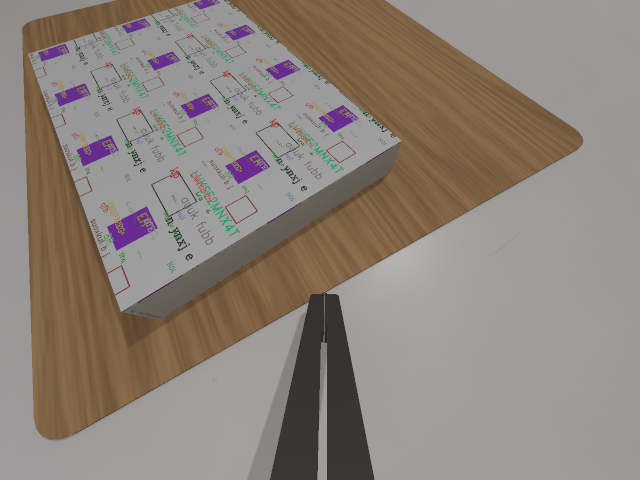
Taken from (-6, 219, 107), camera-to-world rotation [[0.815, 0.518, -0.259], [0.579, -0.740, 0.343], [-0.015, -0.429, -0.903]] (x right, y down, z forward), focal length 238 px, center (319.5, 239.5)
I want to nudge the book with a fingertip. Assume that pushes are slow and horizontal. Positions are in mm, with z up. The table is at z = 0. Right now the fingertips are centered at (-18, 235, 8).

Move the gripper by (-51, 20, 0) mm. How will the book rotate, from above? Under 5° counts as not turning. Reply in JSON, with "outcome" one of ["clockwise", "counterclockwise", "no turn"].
{"outcome": "no turn"}
